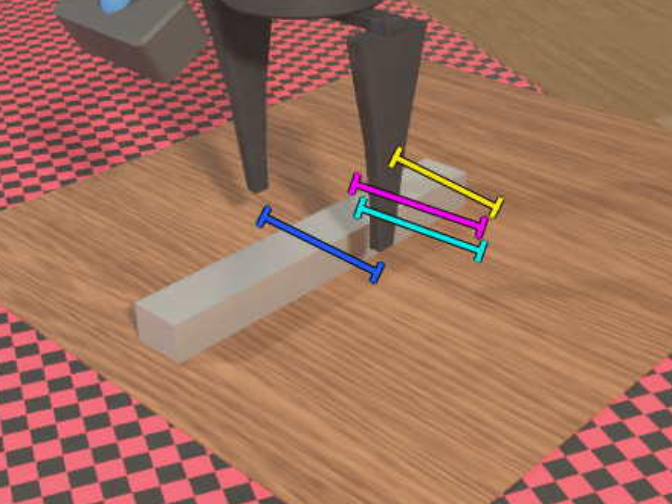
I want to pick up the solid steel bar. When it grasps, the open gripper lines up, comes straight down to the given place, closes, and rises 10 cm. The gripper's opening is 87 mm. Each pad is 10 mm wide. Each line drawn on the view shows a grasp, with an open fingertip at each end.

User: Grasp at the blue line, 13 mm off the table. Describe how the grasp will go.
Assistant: It's held firmly, and lifts cleanly.
